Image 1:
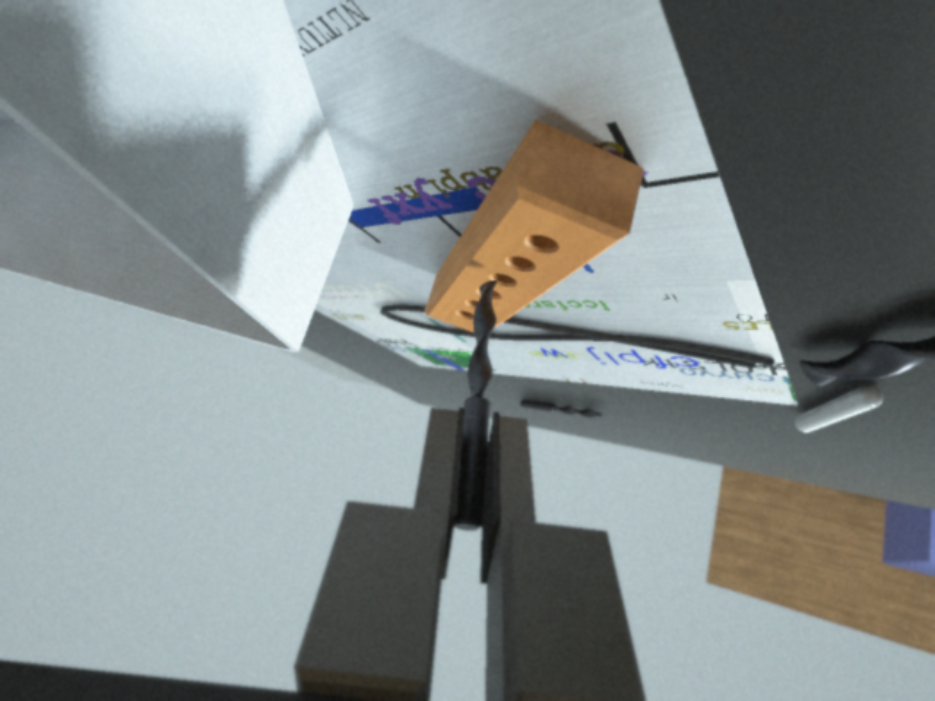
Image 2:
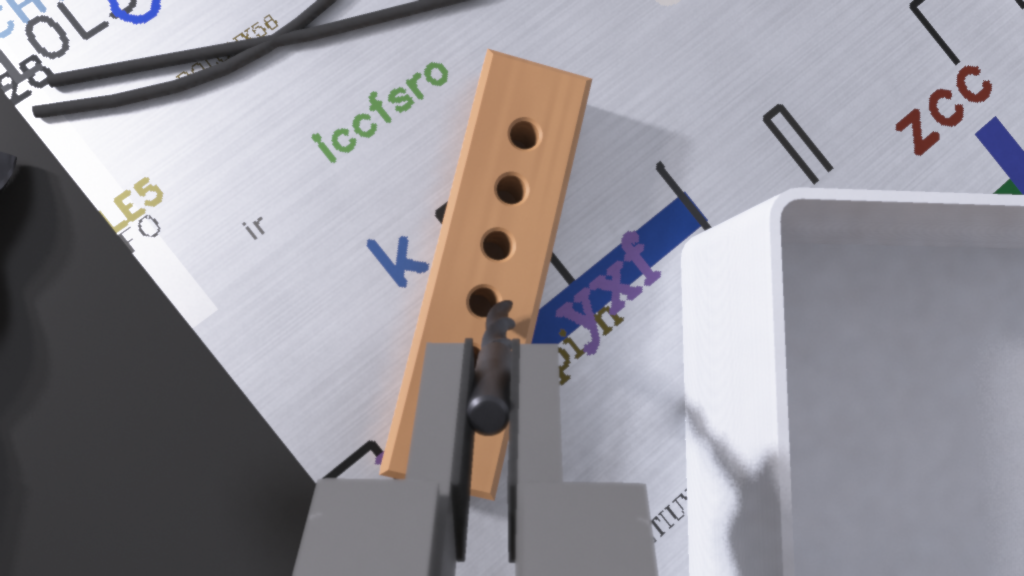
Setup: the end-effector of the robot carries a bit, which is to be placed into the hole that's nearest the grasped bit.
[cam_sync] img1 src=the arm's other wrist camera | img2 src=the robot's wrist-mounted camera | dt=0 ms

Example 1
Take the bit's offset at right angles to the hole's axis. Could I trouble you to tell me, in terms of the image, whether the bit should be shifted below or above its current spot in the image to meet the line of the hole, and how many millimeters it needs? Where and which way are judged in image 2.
Above, 2.5 mm
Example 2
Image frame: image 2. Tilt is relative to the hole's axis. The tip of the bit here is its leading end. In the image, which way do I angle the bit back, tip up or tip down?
Tip down
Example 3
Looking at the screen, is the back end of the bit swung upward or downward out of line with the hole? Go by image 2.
downward
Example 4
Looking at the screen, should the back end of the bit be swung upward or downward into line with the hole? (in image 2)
upward
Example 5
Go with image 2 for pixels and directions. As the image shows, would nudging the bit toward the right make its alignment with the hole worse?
Yes
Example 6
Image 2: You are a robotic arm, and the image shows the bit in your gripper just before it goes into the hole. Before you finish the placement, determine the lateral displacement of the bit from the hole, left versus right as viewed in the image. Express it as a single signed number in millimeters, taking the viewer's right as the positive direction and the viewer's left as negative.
+4.0 mm
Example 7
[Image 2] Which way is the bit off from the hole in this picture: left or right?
right
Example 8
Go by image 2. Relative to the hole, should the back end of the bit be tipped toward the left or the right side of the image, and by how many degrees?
Toward the right side, 8.9 degrees
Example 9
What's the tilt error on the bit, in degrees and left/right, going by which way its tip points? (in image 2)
8.9° right
